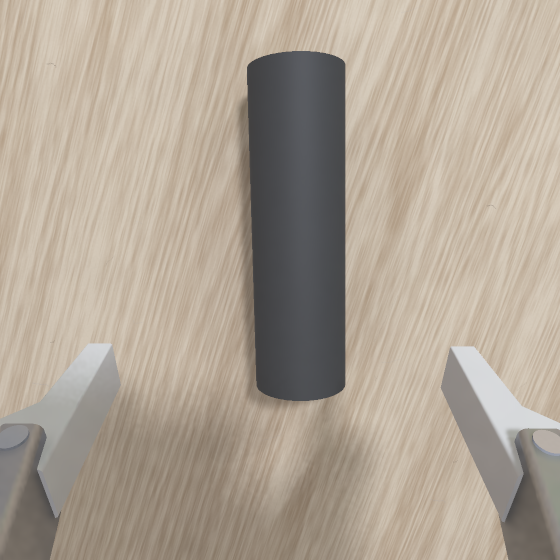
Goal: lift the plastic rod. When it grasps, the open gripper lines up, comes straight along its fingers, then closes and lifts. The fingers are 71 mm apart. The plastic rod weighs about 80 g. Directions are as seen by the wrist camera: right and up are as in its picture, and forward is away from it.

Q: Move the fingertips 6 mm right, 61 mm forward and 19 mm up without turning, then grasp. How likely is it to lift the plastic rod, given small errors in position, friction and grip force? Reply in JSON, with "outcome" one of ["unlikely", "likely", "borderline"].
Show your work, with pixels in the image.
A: Open fingertips: (197, 278) and (397, 279)
Their height above the table: 16 mm
Way in: clear.
The fingers overlap it by 20 mm from their tips.
Width at the pads: 31 mm
Once gripped, the pads press on it head-on.
Weight: about 80 g
Center of mass: (298, 233)
The pads can hold that.
Answer: {"outcome": "likely"}

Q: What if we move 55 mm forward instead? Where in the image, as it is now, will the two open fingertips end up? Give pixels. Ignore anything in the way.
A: (176, 334) and (385, 336)

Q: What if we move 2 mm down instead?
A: (116, 376) and (445, 379)
